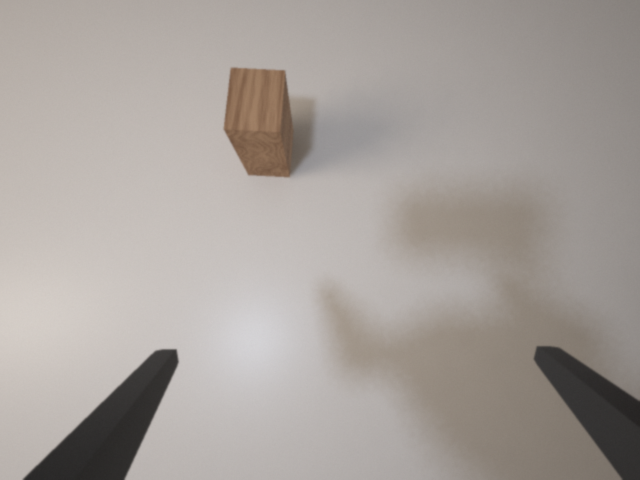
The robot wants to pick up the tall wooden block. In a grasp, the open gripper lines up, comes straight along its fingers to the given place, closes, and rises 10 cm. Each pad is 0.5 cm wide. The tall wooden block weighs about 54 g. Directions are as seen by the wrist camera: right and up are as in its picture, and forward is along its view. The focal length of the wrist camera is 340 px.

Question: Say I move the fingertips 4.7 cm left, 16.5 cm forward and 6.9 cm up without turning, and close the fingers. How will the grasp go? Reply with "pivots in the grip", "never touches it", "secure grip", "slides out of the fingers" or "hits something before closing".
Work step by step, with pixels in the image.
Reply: Open fingertips: (207, 186) and (330, 185)
Their height above the table: 1.1 cm
Way in: clear.
Between the pads: nothing. They close 1.0 cm to the side of it.
Answer: never touches it
